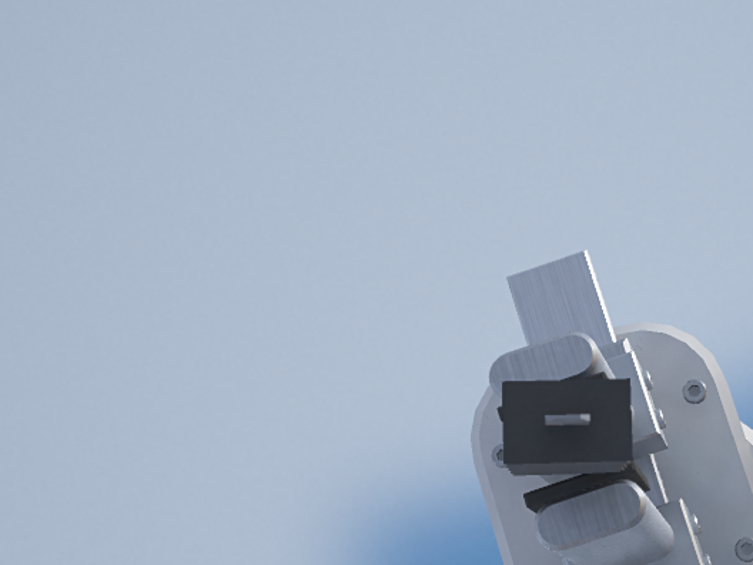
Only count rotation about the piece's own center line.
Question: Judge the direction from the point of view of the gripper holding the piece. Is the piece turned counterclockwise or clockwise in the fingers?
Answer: counterclockwise

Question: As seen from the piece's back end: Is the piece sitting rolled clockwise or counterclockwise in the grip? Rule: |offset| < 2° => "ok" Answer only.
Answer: counterclockwise

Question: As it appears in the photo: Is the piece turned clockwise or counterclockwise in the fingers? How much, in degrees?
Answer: clockwise, 15°

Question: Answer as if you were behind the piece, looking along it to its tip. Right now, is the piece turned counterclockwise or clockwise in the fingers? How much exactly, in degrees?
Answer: counterclockwise, 15°
